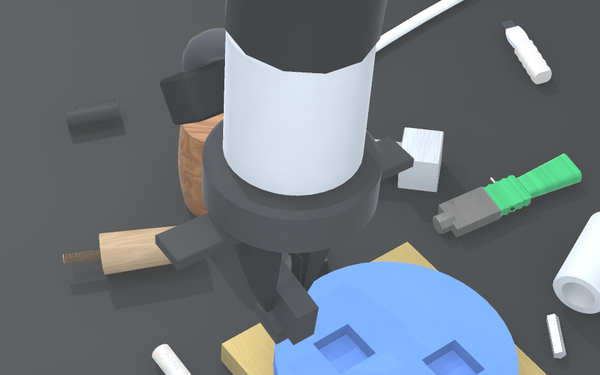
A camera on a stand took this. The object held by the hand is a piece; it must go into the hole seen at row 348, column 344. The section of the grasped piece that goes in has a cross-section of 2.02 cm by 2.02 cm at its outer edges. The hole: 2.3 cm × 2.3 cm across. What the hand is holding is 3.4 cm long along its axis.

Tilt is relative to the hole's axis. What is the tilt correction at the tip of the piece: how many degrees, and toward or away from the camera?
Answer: 9° toward the camera

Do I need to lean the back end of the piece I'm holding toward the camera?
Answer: No.

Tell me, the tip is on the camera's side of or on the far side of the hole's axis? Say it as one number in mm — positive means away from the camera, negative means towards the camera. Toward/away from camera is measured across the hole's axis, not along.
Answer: -8

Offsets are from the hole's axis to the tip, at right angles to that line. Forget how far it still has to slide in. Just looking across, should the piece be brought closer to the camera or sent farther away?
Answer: farther away

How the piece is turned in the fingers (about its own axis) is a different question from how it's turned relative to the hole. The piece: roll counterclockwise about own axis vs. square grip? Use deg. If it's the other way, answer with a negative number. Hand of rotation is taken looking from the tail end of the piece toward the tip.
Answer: 0

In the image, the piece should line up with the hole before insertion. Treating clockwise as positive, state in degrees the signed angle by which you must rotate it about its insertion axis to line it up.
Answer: -3°

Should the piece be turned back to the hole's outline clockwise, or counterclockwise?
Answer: counterclockwise

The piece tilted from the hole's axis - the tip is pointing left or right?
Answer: left

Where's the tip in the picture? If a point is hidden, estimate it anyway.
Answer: (282, 320)

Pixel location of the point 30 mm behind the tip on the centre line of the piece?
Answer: (286, 289)

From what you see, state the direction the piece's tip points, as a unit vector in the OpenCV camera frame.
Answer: [-0.08, 0.58, 0.81]

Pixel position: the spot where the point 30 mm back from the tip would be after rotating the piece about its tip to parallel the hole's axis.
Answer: (285, 281)

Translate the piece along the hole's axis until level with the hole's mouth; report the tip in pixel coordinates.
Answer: (279, 353)

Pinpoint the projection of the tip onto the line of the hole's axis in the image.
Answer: (348, 316)
